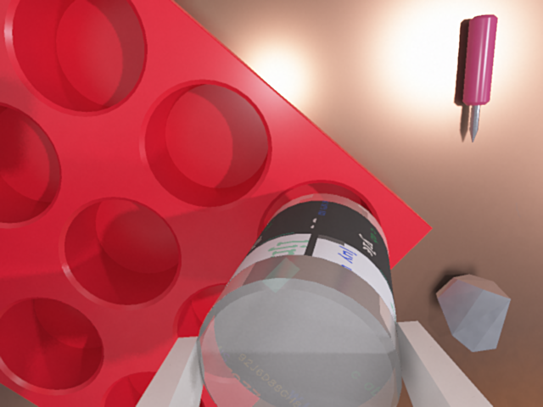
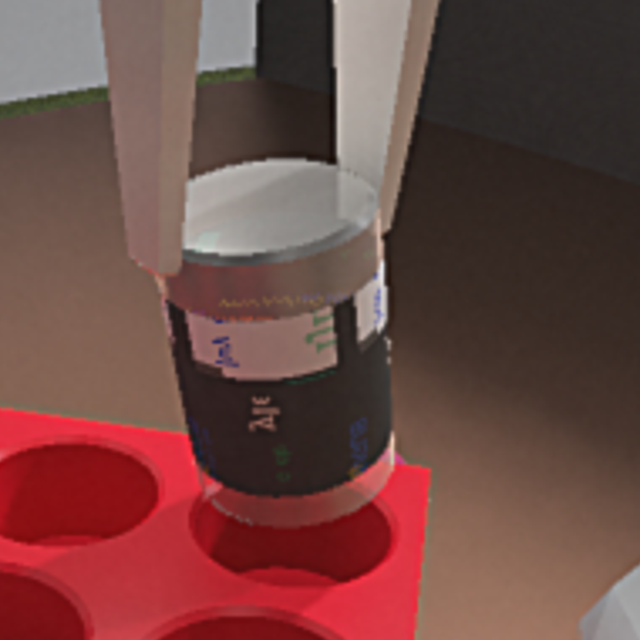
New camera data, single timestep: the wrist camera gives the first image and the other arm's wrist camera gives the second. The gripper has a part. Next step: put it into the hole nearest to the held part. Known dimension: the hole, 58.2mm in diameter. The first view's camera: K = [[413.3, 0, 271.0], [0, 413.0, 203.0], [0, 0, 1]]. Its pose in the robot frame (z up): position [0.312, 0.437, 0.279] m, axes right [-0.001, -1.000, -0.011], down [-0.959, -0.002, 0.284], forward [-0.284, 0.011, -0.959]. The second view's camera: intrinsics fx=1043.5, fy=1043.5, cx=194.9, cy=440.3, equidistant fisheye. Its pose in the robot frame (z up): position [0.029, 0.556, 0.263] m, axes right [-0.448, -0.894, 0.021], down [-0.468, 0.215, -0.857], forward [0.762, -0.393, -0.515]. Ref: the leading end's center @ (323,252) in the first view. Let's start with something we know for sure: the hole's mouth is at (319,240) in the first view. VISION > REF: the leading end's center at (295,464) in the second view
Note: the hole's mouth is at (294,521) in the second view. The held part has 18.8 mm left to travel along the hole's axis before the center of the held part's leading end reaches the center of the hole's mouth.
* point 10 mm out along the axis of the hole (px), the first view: (321,248)
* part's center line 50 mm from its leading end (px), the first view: (308,312)
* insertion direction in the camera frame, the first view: [0.01, -0.28, 0.96]
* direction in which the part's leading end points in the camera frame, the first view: [0.22, -0.30, 0.93]
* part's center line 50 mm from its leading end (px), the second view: (276,313)
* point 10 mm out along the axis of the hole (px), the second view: (297,493)
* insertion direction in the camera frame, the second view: [-0.02, 0.86, 0.51]
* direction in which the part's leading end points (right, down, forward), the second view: [0.16, 0.78, 0.60]
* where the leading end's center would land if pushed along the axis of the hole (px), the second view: (291,518)
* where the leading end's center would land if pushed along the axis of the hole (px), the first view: (319,237)

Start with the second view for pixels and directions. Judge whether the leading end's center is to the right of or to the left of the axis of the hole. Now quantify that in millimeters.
left, 1 mm

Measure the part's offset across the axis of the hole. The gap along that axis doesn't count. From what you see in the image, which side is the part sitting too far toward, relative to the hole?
The left
